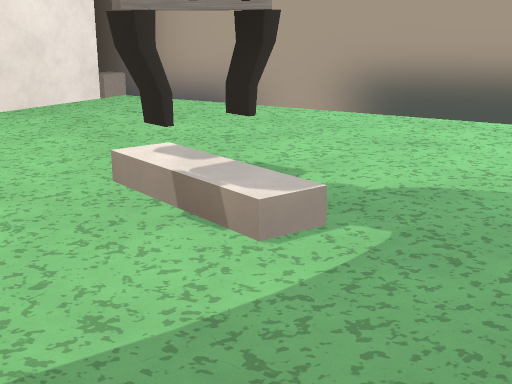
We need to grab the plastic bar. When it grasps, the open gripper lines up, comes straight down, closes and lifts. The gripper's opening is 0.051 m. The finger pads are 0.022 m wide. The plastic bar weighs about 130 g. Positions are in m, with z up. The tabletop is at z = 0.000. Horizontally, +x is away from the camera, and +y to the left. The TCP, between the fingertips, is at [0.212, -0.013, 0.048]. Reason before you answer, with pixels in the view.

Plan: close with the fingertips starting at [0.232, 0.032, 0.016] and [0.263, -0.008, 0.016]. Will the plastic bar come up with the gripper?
Open fingertips: [132, 168] and [202, 157]
Their height above the table: 0.016 m
Way in: clear.
The fingers overlap it by 0.005 m from their tips.
Width at the pads: 0.043 m
Once gripped, the pads press on it head-on.
Weight: about 130 g
Center of mass: [206, 182], 0.043 m horizontally from the middle of where it's gripped
The pads can hold that.
Answer: Yes.
